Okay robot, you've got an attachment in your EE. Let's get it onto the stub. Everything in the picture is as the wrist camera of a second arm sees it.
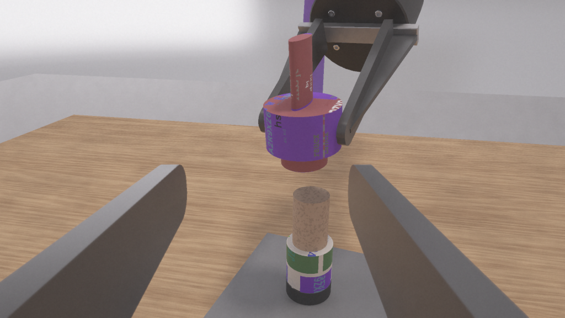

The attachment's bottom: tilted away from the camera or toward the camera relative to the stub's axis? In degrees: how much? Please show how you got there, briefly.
If it were straight, the attachment would be seen about 67° from end-on
It's seen about 63° from end-on
Its top leans 67 - 63 = 4° toward the camera, so its bottom points away from the camera
So: away, 4 degrees
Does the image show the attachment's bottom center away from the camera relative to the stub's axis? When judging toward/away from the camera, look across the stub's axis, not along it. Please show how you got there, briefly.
Bottom at (304, 161), stub at (311, 194)
Gap along the axis ≈ 24.2 mm
Pushed straight on, it lands at (303, 197)
Its miss has a component of 3.0 px toward the camera
Scale that way ≈ 0.75 px/mm
Offset = 3.0 / 0.75 = 4.0 mm
So: no
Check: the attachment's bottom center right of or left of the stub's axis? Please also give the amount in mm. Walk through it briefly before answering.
Bottom at (304, 161), stub at (311, 194)
Gap along the axis ≈ 24.2 mm
Pushed straight on, it lands at (303, 197)
Its miss has a component of 7.9 px left
Scale that way ≈ 1.59 px/mm
Offset = 7.9 / 1.59 = 5.0 mm
So: left, 5.0 mm
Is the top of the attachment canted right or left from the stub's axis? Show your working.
Bottom at (304, 161)
50 mm back along its center line: (301, 79)
If it were straight, that would be at (306, 77)
The difference has a component of 4.3 px left
At about 1.83 px/mm, that's 4.3 / 1.83 = 2.3 mm
Its top leans asin(2.3 / 50) = 3° that way, so its bottom points right
So: left
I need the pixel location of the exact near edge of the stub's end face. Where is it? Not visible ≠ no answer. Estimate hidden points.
(311, 203)
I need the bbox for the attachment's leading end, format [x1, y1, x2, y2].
[281, 151, 327, 172]
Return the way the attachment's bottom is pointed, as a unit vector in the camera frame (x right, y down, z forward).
[0.04, 0.89, 0.44]
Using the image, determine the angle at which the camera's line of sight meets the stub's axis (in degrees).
62 degrees
